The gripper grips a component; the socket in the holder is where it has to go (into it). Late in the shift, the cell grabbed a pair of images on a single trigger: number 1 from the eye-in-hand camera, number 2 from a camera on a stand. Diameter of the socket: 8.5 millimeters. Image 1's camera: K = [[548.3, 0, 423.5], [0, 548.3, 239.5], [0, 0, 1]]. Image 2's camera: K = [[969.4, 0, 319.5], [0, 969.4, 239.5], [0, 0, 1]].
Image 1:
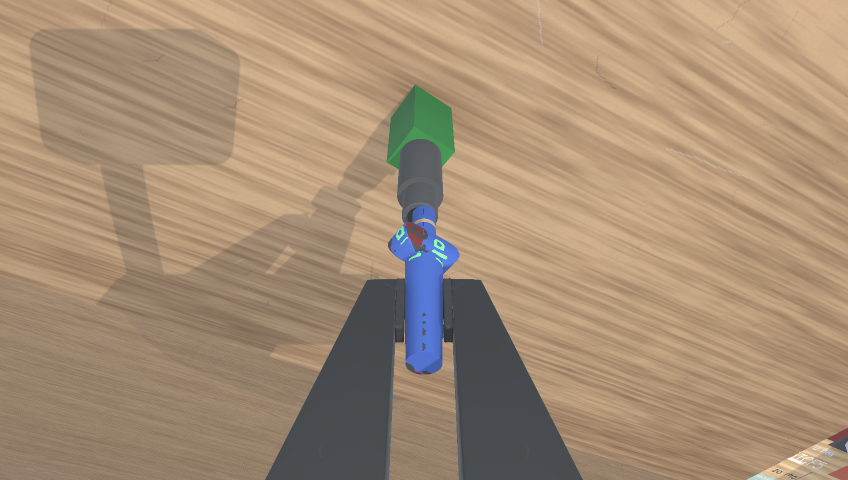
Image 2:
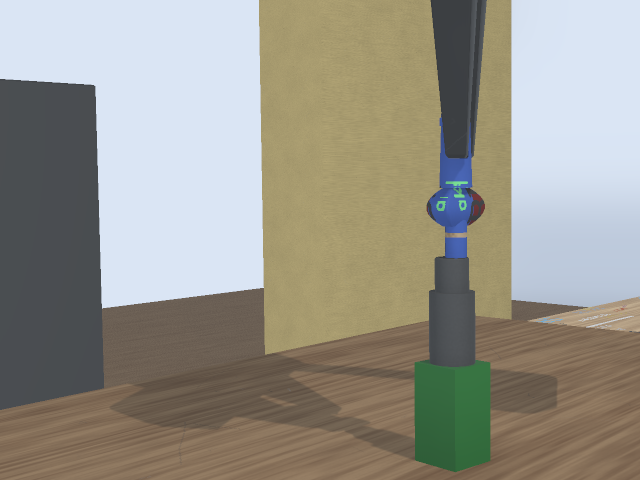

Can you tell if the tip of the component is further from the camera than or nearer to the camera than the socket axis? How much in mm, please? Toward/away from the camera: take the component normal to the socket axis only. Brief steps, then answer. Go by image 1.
Image 1: tip at [423, 214], socket at [420, 217]
Image 2: tip at [456, 257], socket at [451, 257]
Let g be the gap along the axis, d the offset away from image 1's camera, and s the offset to the right in image 1
s ≈ 1.3 mm
In image 1 it looks -1.1 mm out along the axis: 0.62 g + 0.78 d = -1.1
In image 2 it looks 0.0 mm out along the axis: 1.0 g + 0.01 d - 0.09 s = 0.0
Solving: g = 0.1 mm, d = -1.5 mm
So: nearer, 1.5 mm
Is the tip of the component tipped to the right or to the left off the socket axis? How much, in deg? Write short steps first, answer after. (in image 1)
Tip at [423, 214]
50 mm back along its center line: [423, 336]
If it were straight, that would be at [423, 336]
The difference has a component of 0.0 px to the left
At about 3.95 px/mm, that's 0.0 / 3.95 = 0.0 mm
Its tail end leans asin(0.0 / 50) = 0° that way
So: 0 degrees
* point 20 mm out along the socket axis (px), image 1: [419, 259]
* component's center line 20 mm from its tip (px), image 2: [455, 198]
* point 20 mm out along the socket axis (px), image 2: [451, 199]
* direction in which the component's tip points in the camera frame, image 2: [0.01, 1.00, 0.07]
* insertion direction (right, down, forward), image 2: [0.01, 1.00, 0.07]
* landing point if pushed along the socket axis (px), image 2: [456, 257]
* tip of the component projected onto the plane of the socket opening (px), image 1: [423, 213]
